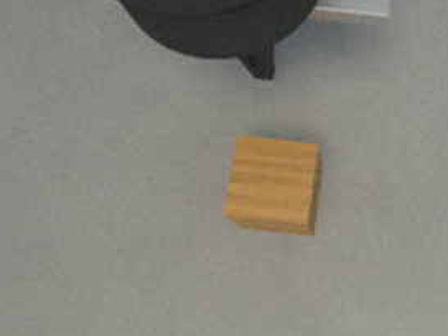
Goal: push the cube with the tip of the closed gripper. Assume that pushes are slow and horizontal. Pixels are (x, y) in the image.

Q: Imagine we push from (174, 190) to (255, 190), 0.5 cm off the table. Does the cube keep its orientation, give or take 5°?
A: Yes.
